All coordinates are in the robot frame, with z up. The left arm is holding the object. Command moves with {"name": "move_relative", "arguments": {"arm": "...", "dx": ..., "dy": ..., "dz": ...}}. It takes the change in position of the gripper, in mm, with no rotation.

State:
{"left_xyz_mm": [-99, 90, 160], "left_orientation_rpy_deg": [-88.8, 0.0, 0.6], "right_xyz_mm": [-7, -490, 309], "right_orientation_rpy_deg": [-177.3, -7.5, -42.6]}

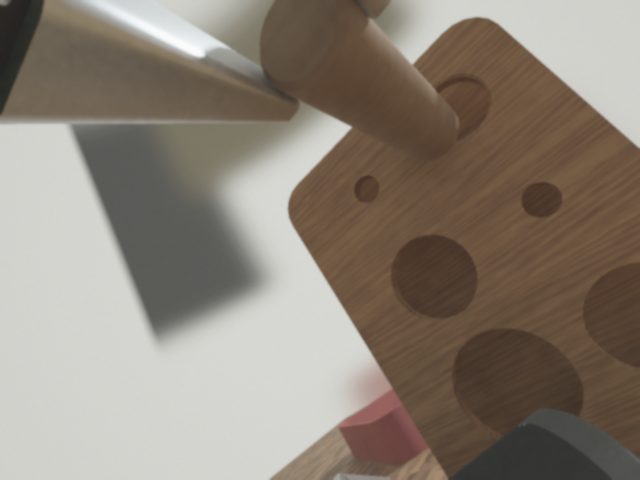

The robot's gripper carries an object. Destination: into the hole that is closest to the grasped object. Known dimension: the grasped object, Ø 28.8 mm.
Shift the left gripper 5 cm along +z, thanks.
{"name": "move_relative", "arguments": {"arm": "left", "dx": 0, "dy": 0, "dz": 50}}
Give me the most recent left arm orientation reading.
[-88.8, 0.0, 0.6]
